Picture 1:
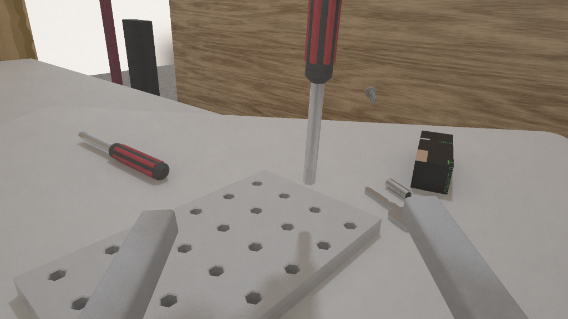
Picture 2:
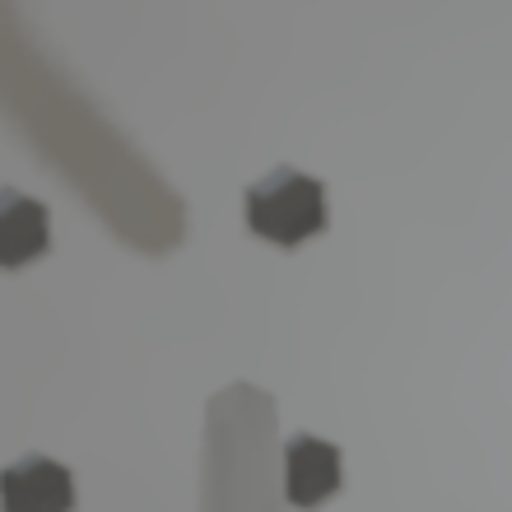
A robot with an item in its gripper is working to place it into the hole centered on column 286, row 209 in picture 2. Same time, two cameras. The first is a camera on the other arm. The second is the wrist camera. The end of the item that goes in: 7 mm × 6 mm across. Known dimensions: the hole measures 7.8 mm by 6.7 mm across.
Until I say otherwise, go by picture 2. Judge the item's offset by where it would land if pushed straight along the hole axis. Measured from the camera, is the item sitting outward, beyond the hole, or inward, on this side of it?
Outward
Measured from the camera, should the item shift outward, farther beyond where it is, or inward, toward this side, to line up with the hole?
Inward
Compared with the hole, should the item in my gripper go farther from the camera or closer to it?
It should go closer to the camera.
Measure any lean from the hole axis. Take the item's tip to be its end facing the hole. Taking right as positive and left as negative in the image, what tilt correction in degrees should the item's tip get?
-2°
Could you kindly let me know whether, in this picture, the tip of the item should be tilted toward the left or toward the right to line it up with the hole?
The tip should be tilted toward the left.
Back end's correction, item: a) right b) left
a
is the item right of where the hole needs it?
no
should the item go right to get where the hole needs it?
yes
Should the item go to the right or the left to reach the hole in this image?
The right
